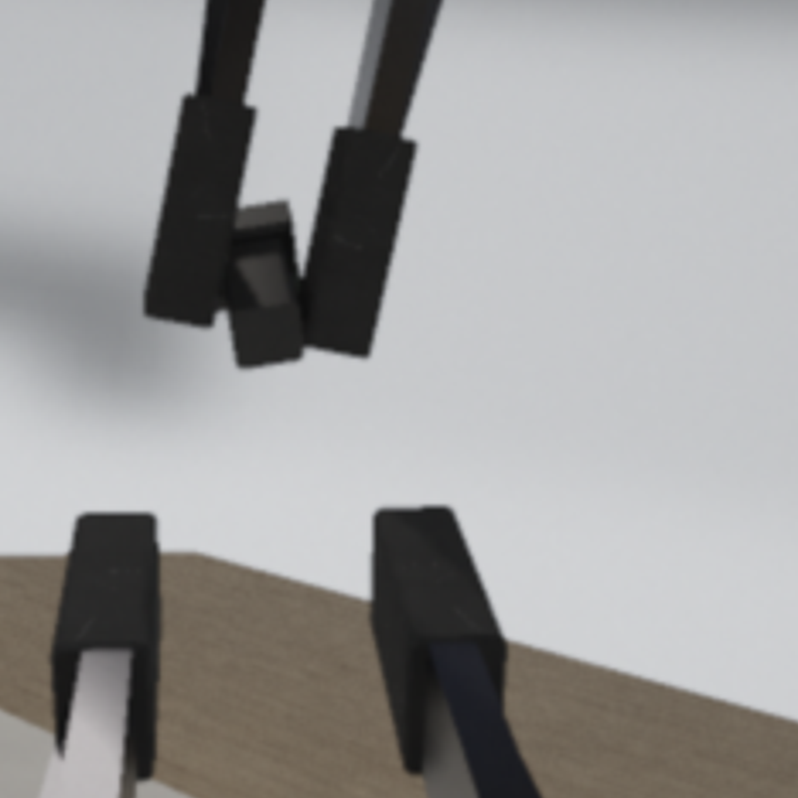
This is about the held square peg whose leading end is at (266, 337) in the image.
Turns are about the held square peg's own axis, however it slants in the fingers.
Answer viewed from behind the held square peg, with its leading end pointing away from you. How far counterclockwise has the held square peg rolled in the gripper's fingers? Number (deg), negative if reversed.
-20
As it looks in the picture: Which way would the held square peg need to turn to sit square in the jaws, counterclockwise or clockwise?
clockwise
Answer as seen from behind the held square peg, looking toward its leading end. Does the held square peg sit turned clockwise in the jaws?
yes
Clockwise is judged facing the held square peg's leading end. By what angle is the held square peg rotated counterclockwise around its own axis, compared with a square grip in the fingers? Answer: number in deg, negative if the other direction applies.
20
